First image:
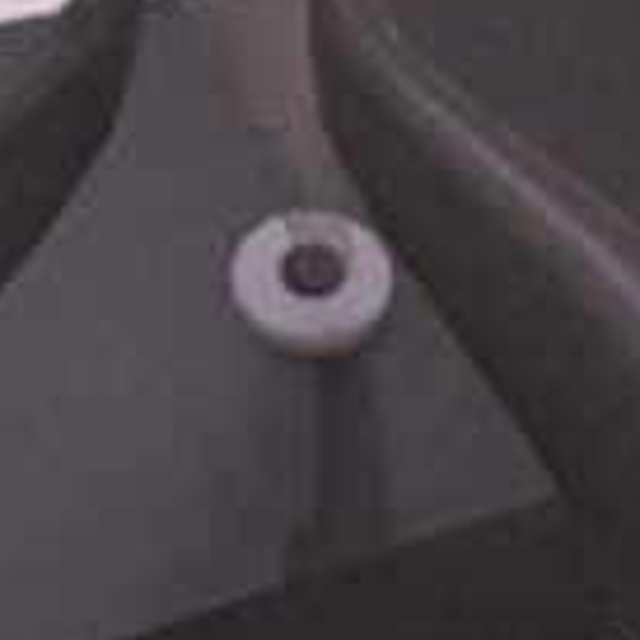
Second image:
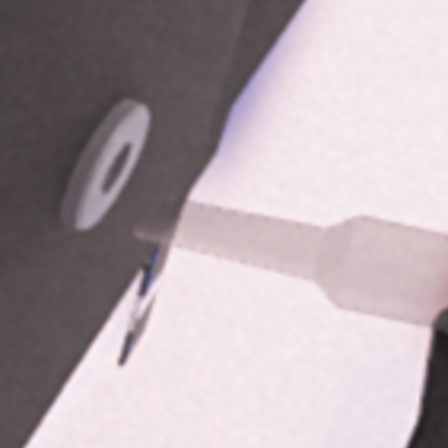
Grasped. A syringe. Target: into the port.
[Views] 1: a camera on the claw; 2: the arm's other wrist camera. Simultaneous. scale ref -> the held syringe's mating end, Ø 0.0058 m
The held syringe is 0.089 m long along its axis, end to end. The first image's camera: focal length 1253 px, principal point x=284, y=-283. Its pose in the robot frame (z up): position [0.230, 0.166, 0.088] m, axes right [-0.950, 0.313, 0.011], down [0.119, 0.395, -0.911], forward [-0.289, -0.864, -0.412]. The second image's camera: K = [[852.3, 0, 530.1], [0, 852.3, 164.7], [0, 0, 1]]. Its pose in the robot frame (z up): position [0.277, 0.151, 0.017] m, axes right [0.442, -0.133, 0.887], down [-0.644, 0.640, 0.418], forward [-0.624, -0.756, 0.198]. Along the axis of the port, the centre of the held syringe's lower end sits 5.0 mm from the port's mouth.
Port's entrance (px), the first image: x=312, y=270
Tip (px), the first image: x=328, y=267
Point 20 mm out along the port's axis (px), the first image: x=316, y=94
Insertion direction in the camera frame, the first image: [-0.01, 0.91, 0.41]
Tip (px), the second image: x=143, y=215
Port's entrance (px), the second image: x=116, y=168
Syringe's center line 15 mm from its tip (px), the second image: x=288, y=247
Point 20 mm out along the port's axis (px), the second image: x=294, y=244
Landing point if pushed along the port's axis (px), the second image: x=95, y=195
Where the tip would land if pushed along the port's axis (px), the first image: x=326, y=310

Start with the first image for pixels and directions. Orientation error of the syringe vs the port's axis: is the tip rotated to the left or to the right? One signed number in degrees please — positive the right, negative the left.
12.7

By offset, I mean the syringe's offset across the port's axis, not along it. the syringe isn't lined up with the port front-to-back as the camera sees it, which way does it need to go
back, away from the camera

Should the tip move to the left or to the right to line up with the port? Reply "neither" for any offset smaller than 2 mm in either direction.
neither

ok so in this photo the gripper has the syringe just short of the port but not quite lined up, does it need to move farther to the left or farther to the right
farther to the left
